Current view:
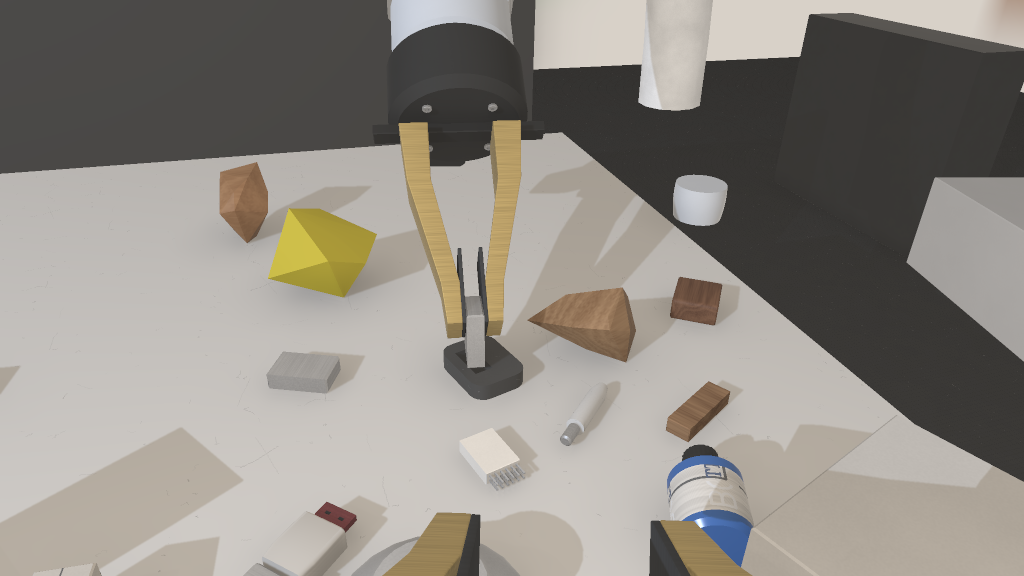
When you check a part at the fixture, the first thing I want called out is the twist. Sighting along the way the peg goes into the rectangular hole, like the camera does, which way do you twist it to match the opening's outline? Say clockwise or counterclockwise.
counterclockwise

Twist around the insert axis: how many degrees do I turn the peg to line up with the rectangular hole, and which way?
26°, counterclockwise

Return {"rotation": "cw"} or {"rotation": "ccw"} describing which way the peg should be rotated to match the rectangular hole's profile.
{"rotation": "ccw"}
